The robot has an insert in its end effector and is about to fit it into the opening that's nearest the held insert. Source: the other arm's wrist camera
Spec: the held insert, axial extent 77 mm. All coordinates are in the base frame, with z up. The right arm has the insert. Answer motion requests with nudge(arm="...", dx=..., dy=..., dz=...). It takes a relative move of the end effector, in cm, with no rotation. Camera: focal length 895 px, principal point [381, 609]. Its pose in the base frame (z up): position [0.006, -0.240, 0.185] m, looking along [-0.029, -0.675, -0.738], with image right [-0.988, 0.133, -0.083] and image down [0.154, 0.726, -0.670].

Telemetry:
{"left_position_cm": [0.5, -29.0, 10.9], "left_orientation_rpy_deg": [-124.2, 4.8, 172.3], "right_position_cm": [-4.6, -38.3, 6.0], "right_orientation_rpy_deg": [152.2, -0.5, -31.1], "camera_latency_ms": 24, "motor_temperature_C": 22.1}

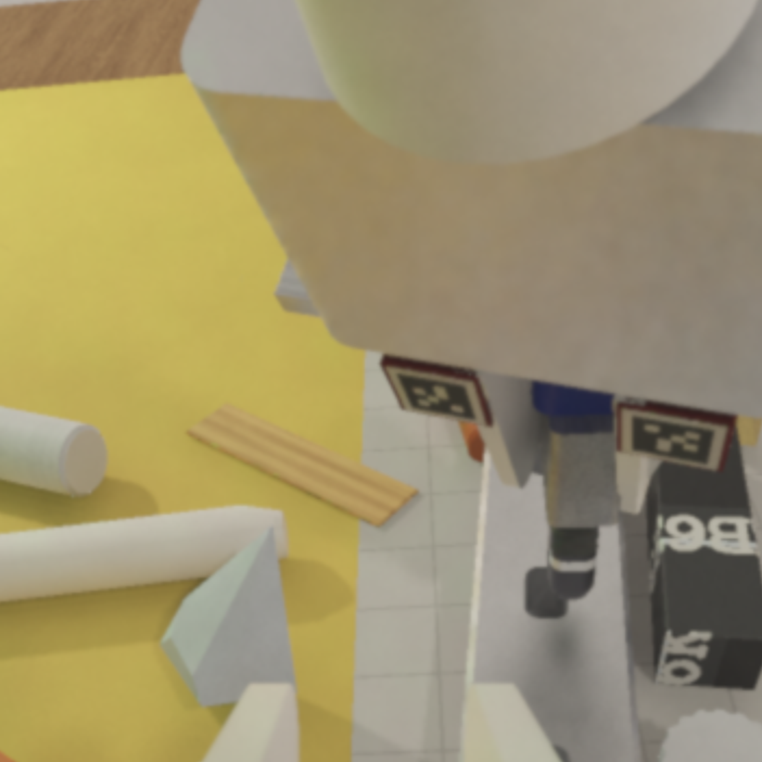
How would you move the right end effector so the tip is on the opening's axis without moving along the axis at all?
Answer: nudge(arm="right", dx=0.3, dy=-0.6, dz=0.0)
